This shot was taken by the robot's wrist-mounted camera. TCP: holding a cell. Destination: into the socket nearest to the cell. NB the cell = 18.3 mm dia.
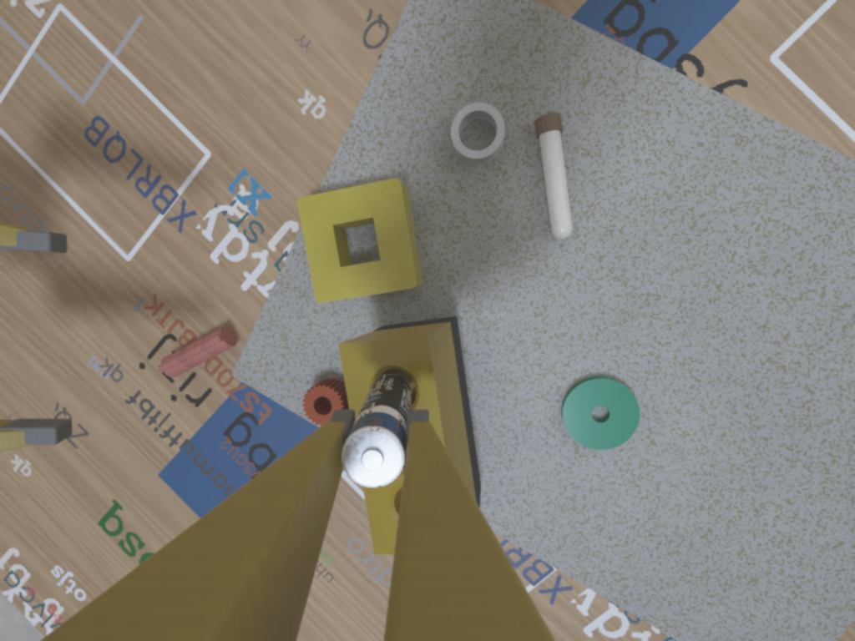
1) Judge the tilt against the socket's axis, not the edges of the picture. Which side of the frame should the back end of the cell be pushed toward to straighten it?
Left
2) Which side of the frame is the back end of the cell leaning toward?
Right
